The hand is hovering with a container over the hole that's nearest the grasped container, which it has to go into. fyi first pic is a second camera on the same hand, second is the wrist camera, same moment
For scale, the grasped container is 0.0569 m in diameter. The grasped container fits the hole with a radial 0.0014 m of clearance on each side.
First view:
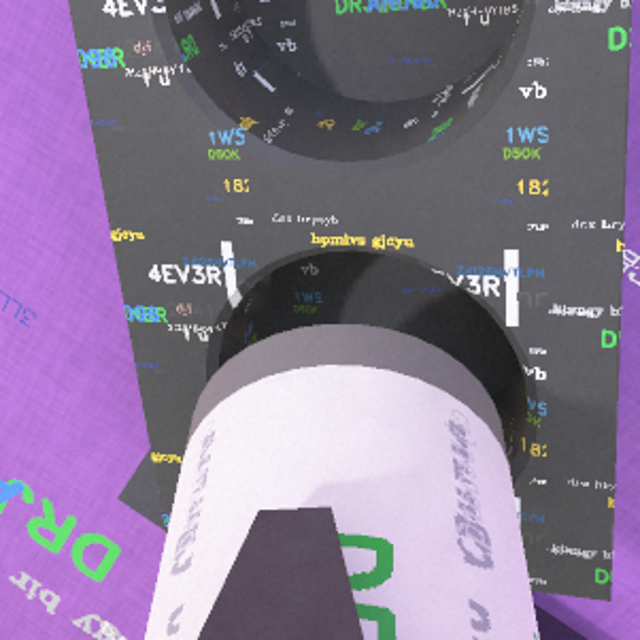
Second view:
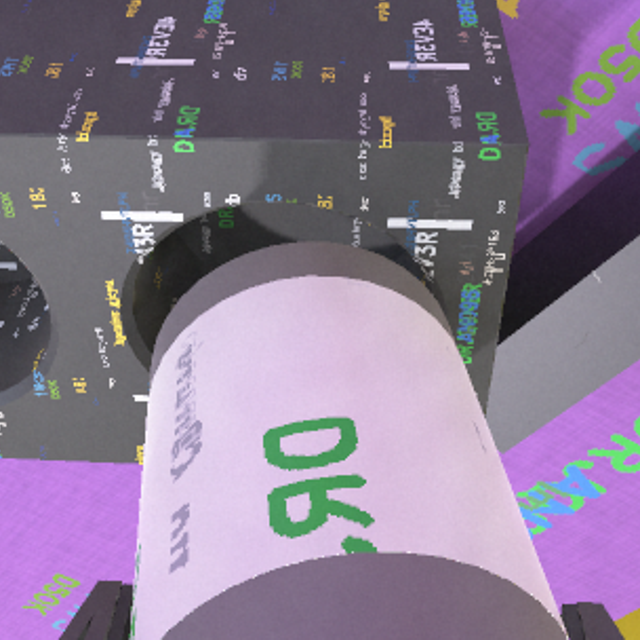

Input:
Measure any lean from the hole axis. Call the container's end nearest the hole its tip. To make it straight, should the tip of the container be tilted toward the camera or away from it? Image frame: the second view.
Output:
The tip should be tilted 12.0° toward the camera.

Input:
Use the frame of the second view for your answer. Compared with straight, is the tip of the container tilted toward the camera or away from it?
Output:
The tip is tilted 12.0° away from the camera.

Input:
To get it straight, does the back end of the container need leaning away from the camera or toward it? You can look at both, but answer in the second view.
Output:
Away from the camera

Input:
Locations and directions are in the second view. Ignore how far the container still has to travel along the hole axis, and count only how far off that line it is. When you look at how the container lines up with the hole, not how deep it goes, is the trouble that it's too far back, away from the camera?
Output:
Yes

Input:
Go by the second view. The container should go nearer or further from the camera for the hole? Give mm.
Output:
Nearer, 2 mm.

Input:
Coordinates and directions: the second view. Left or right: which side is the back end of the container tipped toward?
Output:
Right

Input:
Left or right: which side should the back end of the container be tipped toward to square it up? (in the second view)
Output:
Left

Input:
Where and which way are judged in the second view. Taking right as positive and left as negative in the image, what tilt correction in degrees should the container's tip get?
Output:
7.4°

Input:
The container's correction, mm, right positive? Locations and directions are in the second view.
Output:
-4 mm

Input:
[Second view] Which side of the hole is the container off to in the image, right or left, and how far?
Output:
Right, 4 mm

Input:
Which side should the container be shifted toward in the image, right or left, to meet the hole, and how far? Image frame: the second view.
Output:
Left, 4 mm
